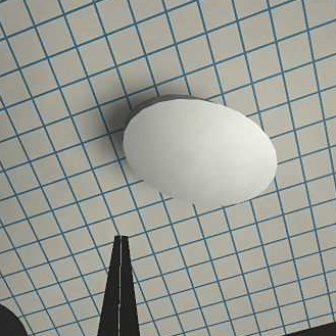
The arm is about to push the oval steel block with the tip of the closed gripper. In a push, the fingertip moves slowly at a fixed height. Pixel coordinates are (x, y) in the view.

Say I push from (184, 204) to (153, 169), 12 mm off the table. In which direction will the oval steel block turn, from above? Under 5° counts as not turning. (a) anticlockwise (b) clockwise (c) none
b
